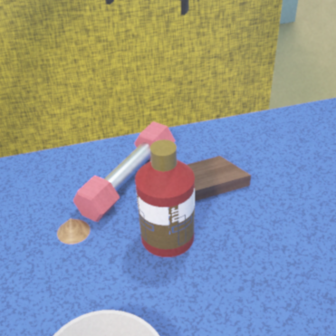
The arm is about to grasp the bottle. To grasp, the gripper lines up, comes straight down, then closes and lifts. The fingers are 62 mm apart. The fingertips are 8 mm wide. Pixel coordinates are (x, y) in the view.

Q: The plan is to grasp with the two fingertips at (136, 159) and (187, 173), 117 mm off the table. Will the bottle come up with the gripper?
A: Yes
